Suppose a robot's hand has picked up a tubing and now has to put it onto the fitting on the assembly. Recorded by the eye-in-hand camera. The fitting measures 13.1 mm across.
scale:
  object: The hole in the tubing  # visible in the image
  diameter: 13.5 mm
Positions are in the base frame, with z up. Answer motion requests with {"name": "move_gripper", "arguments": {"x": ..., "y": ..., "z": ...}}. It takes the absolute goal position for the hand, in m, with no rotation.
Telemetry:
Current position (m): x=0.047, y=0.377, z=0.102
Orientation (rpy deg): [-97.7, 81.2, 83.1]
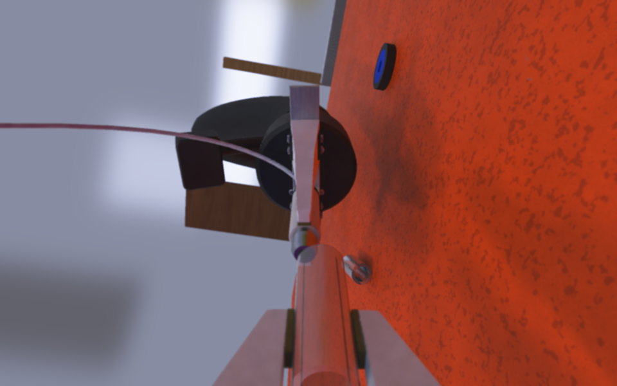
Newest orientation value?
[-97.7, 81.2, 83.1]
